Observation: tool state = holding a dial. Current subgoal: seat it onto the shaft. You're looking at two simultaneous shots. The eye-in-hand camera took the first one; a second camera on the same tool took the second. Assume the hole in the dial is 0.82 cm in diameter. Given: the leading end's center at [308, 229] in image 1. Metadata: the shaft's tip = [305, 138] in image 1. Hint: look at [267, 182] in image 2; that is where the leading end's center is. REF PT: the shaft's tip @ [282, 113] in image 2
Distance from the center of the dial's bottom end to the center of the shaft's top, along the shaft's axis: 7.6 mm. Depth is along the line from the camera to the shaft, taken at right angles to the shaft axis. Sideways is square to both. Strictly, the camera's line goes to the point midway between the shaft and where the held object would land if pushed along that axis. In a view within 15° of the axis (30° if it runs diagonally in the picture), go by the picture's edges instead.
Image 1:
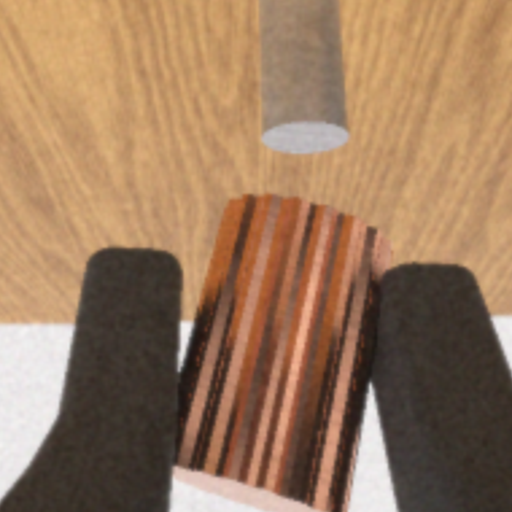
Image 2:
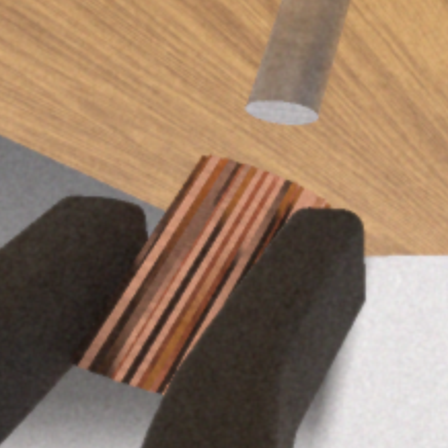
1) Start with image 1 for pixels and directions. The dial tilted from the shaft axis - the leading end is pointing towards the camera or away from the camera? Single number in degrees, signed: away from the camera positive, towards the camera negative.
2

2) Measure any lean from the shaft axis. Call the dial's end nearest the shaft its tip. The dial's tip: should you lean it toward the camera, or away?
toward

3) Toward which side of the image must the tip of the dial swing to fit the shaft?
Left

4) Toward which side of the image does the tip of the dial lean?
Right

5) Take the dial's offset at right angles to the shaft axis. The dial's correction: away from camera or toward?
Toward the camera.

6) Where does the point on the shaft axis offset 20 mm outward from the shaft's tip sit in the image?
[317, 383]

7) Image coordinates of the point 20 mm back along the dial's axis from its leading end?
[250, 487]

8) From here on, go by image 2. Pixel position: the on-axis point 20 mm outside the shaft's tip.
[225, 299]

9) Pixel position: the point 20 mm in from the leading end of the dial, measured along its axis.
[152, 378]

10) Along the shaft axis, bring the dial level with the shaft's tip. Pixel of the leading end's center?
[286, 117]

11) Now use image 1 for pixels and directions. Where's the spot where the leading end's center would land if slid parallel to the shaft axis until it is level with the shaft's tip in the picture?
[304, 143]

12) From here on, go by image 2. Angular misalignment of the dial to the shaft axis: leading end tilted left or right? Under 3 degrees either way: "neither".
Right

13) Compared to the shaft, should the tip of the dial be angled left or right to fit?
Left.
